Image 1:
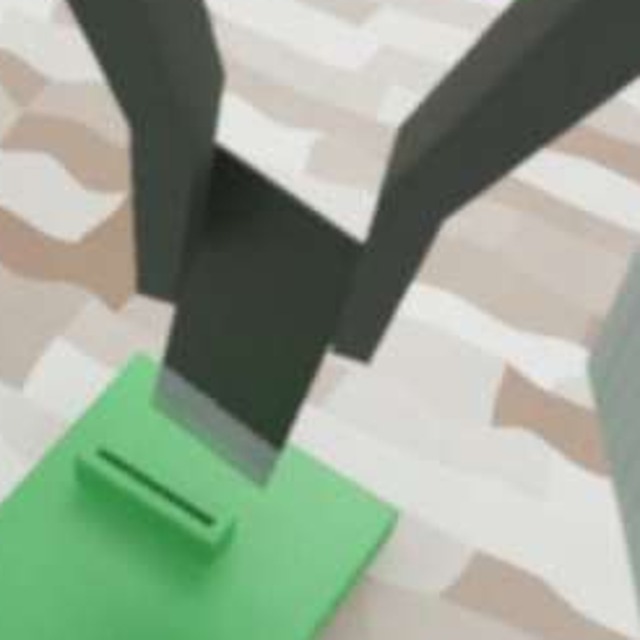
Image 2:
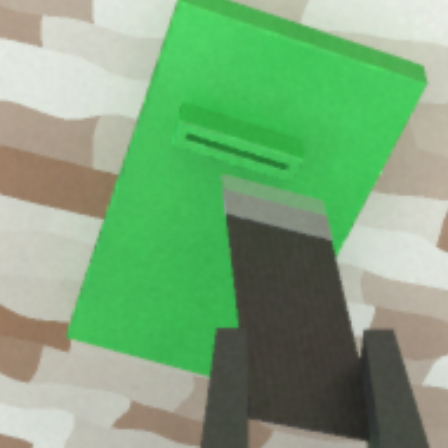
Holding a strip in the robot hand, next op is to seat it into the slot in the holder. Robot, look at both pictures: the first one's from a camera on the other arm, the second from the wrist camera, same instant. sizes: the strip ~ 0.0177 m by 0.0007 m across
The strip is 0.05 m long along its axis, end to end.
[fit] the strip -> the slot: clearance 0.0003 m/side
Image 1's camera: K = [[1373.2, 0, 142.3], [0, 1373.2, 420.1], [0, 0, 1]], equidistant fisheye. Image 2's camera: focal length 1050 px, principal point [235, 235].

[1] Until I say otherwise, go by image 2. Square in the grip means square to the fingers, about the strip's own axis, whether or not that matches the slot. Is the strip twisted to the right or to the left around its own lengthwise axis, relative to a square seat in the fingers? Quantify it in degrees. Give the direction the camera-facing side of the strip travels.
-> 20° right

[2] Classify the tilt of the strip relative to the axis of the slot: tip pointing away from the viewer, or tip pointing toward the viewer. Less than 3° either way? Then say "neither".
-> neither

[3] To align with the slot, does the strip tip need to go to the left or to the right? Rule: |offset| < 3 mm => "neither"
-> Left

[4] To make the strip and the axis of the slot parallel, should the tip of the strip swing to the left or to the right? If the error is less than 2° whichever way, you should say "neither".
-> Right

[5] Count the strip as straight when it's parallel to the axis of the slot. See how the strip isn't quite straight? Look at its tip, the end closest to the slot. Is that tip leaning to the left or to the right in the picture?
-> Left

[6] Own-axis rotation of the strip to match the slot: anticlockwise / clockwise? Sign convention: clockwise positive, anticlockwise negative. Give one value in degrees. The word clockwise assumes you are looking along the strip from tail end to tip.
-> -2

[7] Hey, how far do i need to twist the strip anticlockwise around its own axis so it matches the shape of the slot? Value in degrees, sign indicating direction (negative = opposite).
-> 2
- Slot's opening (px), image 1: [154, 485]
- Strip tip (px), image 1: [207, 445]
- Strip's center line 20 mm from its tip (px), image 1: [236, 361]
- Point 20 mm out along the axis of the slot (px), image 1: [158, 399]
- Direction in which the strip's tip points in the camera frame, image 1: [-0.12, 0.47, 0.87]
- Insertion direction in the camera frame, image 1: [-0.01, 0.54, 0.84]
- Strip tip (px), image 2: [272, 189]
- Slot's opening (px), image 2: [237, 153]
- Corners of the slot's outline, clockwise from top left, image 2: [187, 134], [288, 165], [285, 171], [185, 140]
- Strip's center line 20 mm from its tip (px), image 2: [287, 271]
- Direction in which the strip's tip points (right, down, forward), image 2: [-0.08, -0.64, 0.76]
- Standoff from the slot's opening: 11.6 mm
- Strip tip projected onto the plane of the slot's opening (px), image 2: [273, 150]
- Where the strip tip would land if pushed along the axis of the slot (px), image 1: [202, 493]

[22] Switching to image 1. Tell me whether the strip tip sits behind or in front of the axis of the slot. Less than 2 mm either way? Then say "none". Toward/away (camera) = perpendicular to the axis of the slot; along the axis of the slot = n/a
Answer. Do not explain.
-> none
